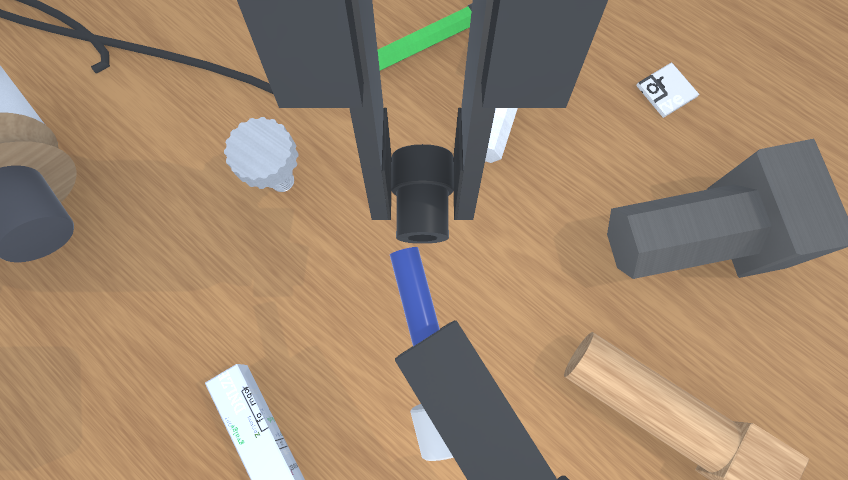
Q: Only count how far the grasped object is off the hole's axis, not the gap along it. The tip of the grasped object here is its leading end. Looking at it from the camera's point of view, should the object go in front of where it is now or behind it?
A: front
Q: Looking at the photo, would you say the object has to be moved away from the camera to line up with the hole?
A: No
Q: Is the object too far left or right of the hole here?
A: left
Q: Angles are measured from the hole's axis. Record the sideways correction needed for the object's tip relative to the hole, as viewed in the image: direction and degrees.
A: Right, 15°
